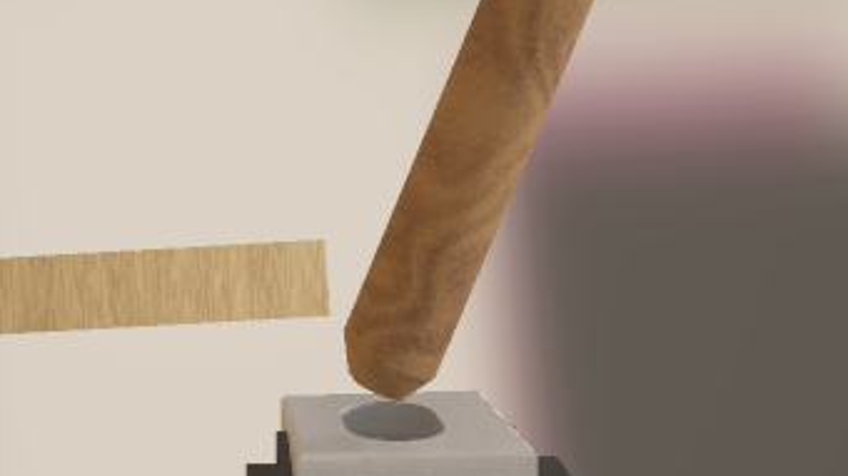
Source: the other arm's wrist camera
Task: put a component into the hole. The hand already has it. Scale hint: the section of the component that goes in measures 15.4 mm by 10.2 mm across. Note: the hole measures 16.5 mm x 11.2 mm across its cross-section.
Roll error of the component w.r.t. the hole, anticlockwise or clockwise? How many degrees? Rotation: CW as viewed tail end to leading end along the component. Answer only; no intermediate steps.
Anticlockwise, 4 deg

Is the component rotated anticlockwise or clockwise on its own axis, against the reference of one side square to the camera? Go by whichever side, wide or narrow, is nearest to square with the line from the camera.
Anticlockwise

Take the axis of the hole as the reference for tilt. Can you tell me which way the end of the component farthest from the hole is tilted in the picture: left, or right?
Right

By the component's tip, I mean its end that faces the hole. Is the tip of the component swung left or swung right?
It's swung left.

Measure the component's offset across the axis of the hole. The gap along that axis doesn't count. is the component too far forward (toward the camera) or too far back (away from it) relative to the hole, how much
too far back, 2 mm

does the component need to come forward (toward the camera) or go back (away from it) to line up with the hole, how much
forward, 2 mm

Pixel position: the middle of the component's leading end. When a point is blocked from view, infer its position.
(374, 385)

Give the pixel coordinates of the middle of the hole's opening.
(390, 420)

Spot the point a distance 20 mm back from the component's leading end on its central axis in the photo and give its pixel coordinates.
(440, 228)

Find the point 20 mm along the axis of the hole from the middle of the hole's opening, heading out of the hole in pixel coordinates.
(388, 248)

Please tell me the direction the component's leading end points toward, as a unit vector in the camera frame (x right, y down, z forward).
[-0.37, 0.93, 0.07]

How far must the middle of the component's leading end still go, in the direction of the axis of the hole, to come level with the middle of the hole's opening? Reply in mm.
4 mm

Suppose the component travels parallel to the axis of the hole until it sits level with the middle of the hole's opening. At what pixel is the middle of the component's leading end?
(375, 415)
